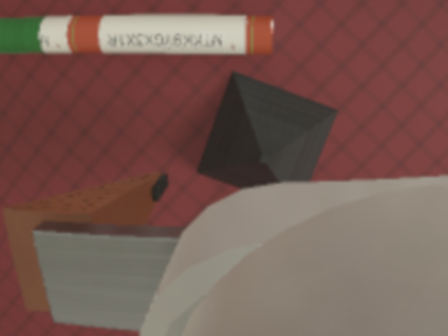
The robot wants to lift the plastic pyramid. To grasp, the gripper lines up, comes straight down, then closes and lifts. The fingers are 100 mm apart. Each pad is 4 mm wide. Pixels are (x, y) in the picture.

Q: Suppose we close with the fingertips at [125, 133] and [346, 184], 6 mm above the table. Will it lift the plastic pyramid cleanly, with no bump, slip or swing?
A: No
